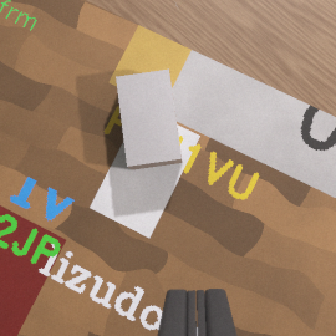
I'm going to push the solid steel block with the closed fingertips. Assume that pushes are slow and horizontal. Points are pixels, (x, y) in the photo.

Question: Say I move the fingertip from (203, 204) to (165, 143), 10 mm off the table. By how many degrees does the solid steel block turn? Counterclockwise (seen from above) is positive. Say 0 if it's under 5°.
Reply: 0
